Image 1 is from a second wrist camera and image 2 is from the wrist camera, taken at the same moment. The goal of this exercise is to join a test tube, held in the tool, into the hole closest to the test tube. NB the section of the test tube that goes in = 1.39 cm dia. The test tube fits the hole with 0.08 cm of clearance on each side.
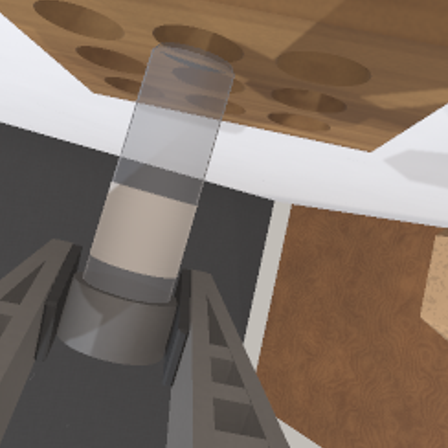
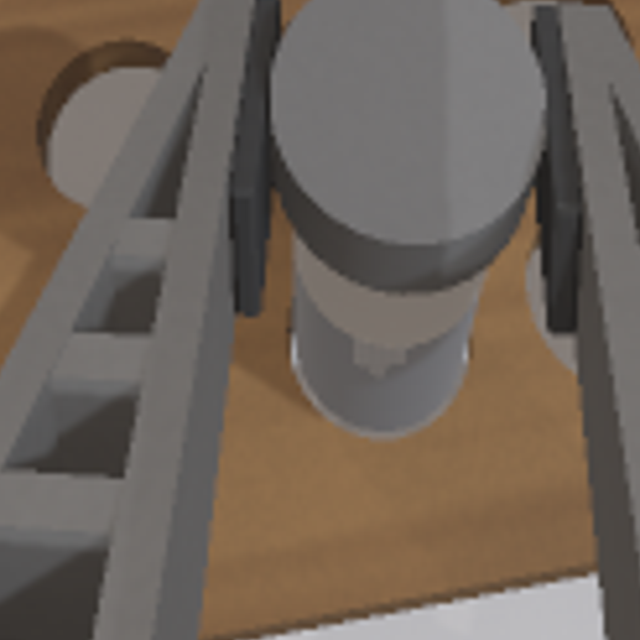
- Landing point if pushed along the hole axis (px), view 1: (198, 43)
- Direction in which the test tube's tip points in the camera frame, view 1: [0.28, -0.96, 0.09]
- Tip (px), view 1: (195, 58)
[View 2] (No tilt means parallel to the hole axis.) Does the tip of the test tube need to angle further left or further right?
Further right
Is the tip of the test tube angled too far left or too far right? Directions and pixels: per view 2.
Too far left
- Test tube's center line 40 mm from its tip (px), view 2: (402, 138)
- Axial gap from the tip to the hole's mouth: 3 mm
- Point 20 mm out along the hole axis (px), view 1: (169, 162)
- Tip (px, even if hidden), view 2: (378, 335)
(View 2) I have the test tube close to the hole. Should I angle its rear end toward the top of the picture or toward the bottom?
Bottom
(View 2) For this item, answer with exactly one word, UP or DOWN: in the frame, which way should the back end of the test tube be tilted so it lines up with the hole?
DOWN
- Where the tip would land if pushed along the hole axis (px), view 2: (378, 344)
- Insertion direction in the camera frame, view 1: [0.23, -0.97, 0.12]
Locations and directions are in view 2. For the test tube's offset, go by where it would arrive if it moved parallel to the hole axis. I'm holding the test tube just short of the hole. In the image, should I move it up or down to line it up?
up
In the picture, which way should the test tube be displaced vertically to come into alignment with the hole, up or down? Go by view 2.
Up
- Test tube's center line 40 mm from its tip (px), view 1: (122, 301)
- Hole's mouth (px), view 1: (198, 45)
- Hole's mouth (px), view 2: (378, 330)
